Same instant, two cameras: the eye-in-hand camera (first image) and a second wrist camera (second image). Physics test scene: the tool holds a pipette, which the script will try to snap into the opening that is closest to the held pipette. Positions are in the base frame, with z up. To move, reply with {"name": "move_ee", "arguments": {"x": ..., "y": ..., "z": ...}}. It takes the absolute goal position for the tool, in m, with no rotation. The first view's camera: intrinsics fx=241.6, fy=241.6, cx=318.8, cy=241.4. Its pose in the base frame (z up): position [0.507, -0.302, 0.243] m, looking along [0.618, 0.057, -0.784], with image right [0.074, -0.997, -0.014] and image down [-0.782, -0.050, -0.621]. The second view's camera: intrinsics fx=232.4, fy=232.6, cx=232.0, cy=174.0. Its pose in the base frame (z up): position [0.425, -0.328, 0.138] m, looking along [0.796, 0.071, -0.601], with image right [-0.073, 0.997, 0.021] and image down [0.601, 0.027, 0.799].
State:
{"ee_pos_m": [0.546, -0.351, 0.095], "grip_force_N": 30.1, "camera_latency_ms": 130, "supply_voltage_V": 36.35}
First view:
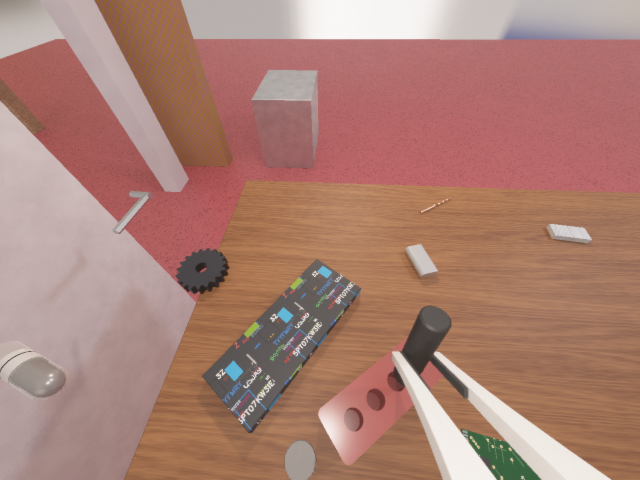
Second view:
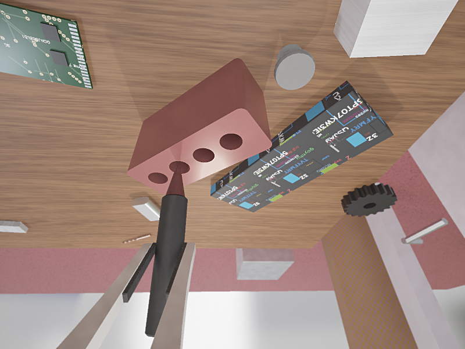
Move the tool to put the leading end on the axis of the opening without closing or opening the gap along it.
{"name": "move_ee", "arguments": {"x": 0.550, "y": -0.351, "z": 0.095}}
